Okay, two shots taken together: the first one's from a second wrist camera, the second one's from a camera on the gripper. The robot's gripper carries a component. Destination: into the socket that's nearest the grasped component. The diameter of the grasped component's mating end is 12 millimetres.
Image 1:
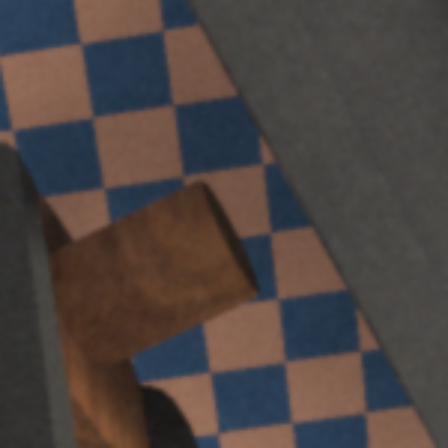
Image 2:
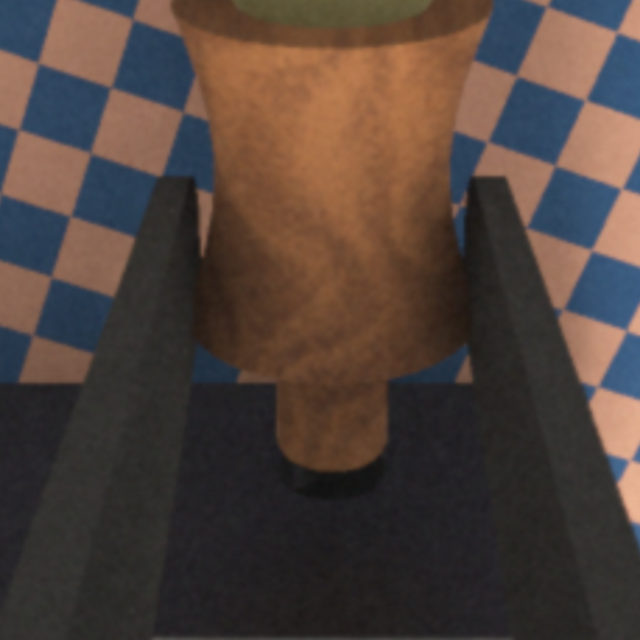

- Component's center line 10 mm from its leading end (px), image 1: [135, 283]
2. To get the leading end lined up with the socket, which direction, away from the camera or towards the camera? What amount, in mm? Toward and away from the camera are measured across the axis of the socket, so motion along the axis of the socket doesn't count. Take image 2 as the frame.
7.7 mm away
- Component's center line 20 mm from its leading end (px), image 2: [332, 278]
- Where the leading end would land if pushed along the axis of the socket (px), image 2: [332, 506]
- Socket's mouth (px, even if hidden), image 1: [301, 157]
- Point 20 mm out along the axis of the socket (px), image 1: [116, 247]
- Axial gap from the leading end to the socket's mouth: 8.6 mm
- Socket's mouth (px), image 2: [331, 467]
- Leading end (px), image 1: [231, 236]
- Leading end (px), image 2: [332, 441]
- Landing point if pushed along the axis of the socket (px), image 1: [316, 195]
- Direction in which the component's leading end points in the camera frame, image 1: [0.87, -0.45, -0.21]
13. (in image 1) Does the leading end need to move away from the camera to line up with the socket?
Yes
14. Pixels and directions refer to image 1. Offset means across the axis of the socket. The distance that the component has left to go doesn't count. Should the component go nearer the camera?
No
